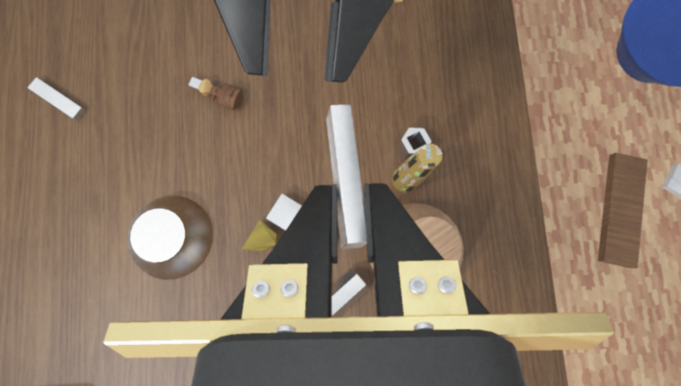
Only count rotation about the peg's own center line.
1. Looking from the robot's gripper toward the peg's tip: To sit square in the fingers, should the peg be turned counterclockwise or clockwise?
Counterclockwise

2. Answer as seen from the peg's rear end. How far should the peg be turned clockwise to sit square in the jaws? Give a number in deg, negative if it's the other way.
-11

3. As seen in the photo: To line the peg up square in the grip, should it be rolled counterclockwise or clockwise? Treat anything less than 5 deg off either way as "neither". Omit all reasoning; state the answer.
Counterclockwise
